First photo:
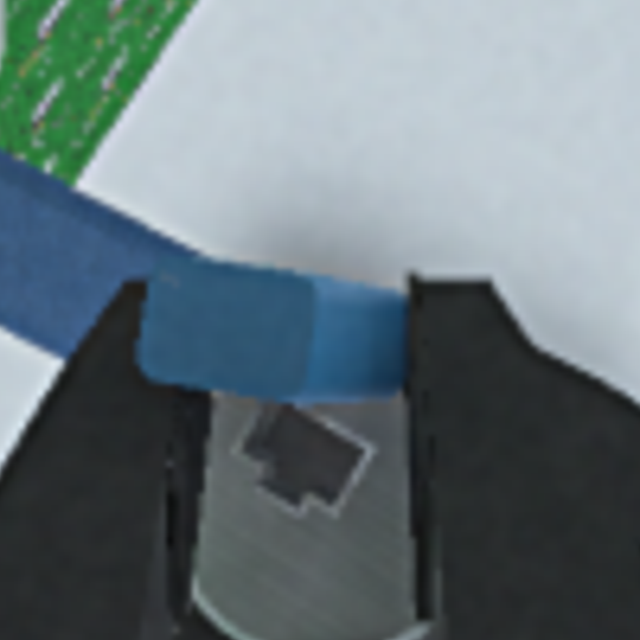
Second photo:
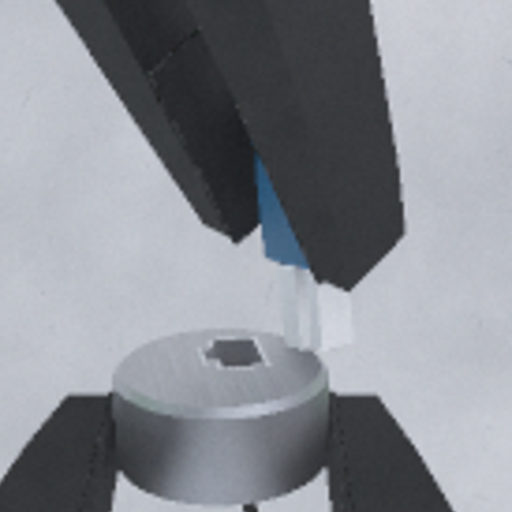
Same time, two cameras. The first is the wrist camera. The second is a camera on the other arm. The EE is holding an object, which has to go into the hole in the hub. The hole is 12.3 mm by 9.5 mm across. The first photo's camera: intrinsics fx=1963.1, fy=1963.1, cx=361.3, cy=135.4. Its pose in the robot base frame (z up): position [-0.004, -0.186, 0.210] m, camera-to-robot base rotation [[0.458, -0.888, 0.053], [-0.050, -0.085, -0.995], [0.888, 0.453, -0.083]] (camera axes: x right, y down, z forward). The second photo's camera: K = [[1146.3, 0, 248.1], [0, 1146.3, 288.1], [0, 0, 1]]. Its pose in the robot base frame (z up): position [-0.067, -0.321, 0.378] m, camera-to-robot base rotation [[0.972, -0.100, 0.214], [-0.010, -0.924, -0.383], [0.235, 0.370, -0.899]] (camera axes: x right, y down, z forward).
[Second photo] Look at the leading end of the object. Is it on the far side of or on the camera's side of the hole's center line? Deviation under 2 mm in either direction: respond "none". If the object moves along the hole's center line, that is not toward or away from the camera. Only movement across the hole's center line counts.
far side
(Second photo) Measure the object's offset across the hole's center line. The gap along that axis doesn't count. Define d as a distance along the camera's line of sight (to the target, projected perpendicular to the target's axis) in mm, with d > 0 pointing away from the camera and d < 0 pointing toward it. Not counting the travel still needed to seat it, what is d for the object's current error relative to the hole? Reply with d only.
3
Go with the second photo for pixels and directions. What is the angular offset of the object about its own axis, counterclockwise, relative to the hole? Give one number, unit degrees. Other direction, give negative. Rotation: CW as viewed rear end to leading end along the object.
21
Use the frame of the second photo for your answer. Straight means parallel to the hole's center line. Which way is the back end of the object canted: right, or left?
It's canted left.
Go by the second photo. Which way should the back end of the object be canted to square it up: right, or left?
It should be canted right.
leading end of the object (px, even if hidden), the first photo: [368, 338]
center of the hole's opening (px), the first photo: [302, 450]
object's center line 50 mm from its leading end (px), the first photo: [243, 329]
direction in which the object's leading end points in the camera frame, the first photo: [0.22, 0.12, 0.97]
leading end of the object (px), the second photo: [319, 341]
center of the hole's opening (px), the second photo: [237, 352]
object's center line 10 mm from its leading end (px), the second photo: [314, 286]
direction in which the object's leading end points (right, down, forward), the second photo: [0.10, 0.97, 0.24]
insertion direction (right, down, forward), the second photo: [0.01, 0.94, 0.33]
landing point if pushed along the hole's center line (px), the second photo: [319, 346]
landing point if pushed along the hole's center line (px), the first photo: [368, 338]
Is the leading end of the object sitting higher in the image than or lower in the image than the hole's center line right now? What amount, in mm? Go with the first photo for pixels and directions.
higher, 13 mm
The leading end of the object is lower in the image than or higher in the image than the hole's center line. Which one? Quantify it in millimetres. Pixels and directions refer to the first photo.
higher, 13 mm
